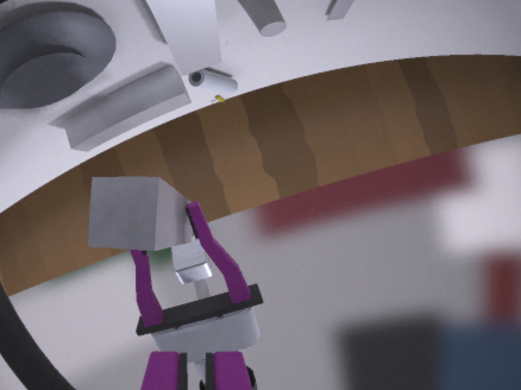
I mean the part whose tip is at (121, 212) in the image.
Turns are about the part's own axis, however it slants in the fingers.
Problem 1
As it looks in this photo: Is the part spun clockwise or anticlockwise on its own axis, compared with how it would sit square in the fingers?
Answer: Clockwise
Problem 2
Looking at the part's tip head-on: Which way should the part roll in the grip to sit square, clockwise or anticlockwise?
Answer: Anticlockwise
